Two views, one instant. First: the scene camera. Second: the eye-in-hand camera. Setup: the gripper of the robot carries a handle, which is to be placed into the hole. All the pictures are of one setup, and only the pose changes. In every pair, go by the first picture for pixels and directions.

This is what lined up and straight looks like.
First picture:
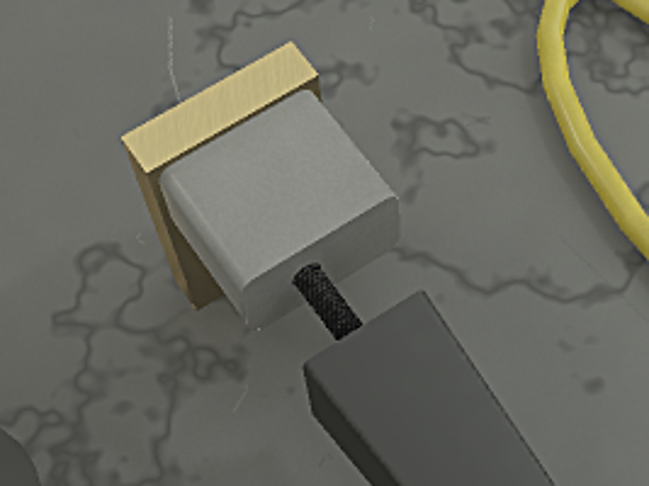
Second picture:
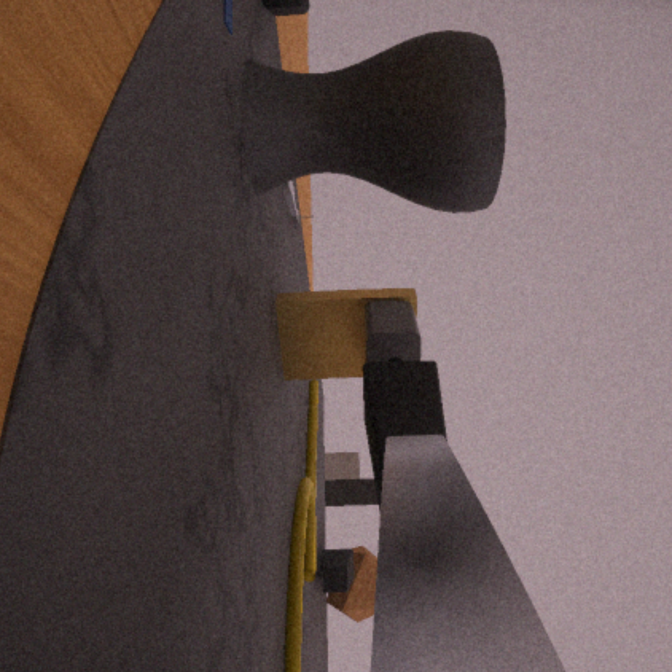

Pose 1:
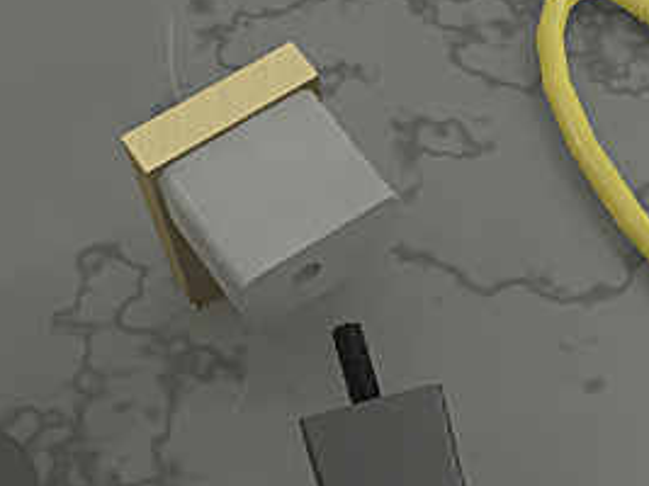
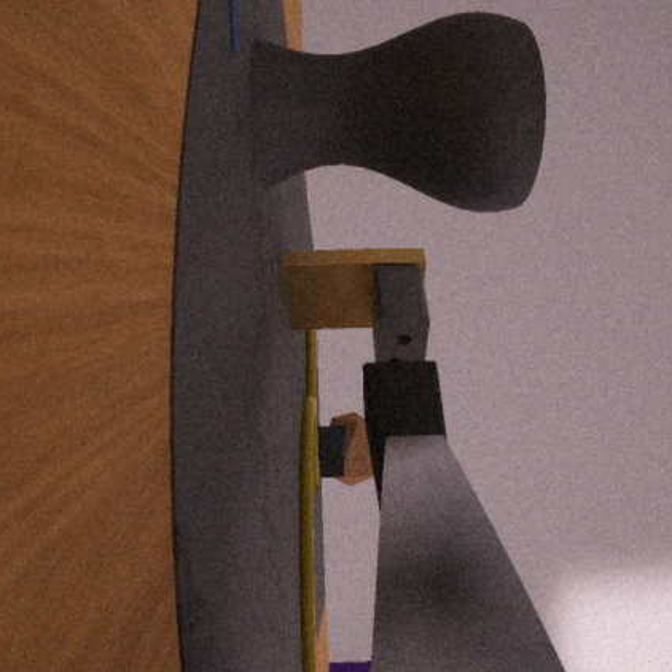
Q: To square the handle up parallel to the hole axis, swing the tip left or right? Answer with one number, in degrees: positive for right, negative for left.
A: -19.3
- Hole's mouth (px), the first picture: [306, 274]
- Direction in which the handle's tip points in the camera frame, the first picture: [-0.26, -0.89, 0.37]

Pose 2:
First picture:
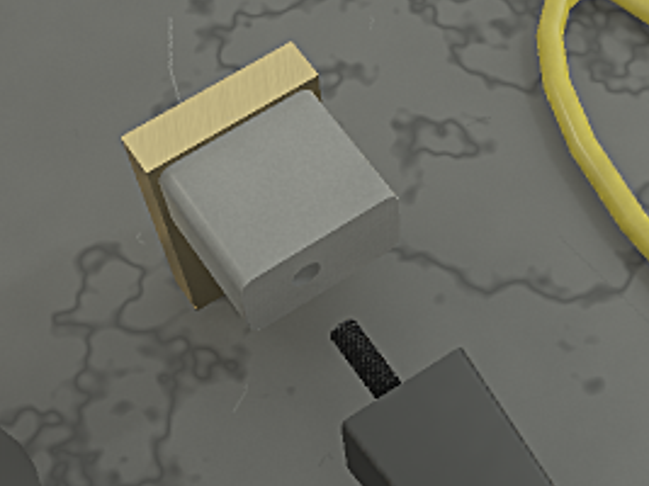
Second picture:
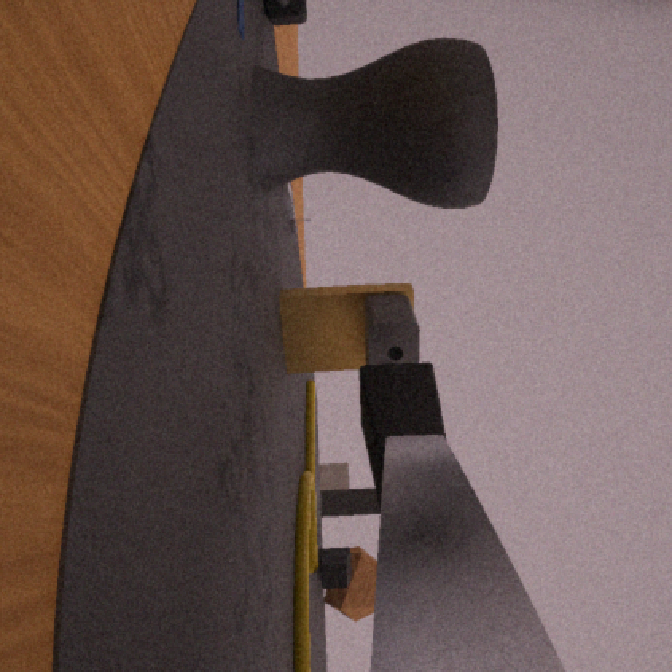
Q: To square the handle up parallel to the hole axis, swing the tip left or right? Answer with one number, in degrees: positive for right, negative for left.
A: -0.2
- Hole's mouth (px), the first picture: [306, 274]
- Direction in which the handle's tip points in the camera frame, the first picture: [-0.56, -0.75, 0.34]

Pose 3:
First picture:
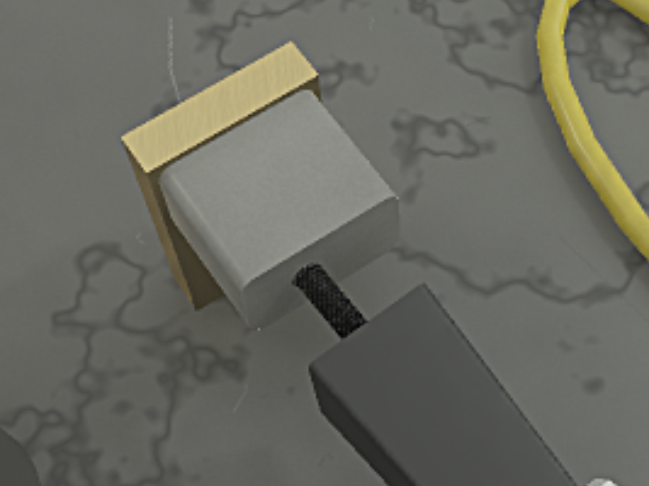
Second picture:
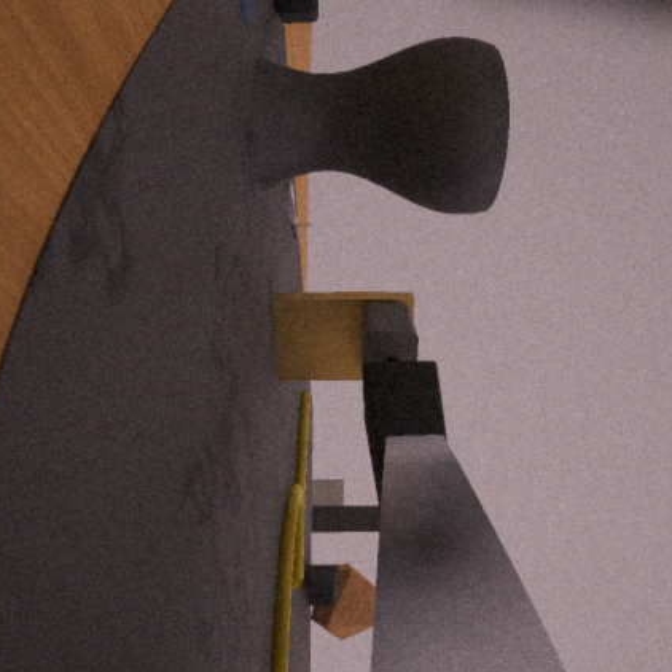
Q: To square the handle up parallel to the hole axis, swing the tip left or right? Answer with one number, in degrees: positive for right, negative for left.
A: 2.7
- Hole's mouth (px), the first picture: [306, 274]
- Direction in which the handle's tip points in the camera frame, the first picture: [-0.61, -0.73, 0.32]

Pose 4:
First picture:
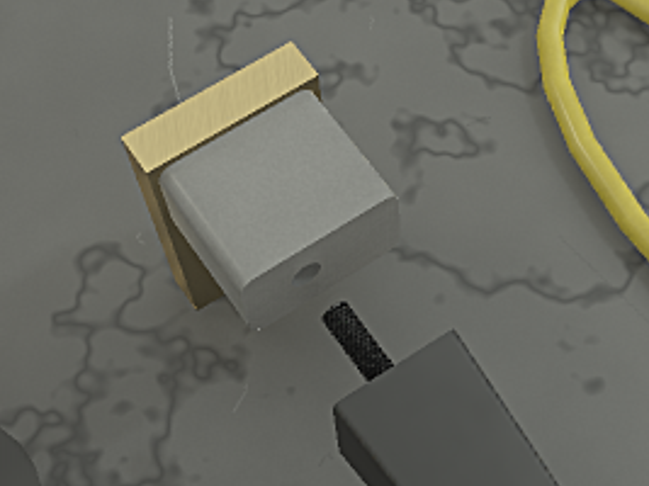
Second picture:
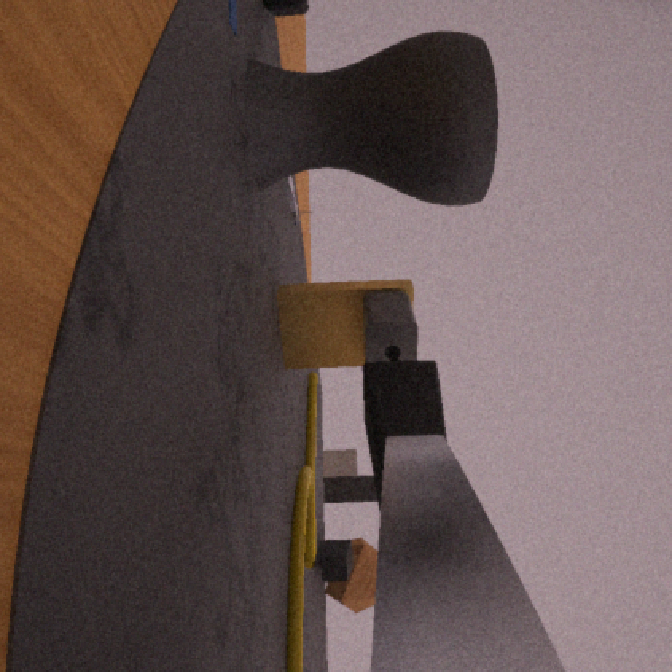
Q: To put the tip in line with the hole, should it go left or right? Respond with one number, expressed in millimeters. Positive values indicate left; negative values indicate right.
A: 0
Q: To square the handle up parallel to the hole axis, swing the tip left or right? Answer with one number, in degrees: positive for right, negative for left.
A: -0.2
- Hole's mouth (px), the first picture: [306, 274]
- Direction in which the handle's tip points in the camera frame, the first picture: [-0.56, -0.76, 0.33]
